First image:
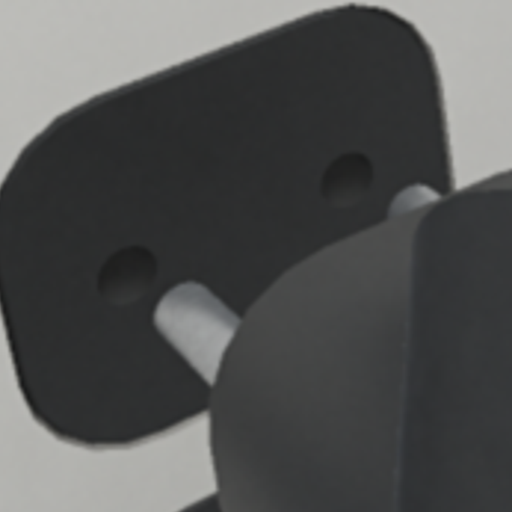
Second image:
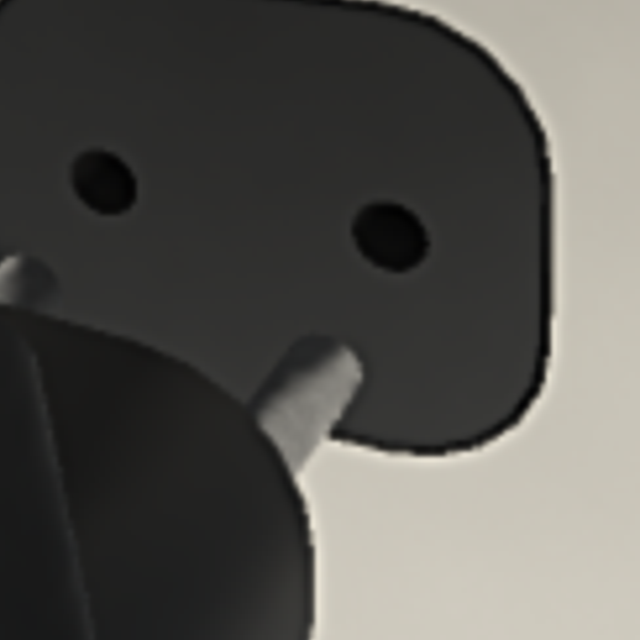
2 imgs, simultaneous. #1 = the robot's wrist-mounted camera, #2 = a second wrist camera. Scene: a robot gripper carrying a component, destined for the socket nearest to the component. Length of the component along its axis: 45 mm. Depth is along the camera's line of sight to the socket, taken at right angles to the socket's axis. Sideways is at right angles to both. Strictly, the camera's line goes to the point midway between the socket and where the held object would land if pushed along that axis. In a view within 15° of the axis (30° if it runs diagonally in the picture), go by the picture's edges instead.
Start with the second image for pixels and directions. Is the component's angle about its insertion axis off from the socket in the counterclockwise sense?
No.
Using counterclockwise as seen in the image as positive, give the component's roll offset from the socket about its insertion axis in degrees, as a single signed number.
-2
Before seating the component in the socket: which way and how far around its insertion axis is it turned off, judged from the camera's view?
clockwise 2°
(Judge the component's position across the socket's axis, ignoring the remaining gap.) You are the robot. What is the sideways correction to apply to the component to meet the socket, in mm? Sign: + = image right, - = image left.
-1 mm
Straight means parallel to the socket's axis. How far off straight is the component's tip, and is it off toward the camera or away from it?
3°, toward the camera
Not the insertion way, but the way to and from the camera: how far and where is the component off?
2 mm too far from the camera
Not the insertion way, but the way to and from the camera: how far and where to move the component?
2 mm closer to the camera
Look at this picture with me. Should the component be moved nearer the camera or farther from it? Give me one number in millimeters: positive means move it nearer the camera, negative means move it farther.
+2 mm
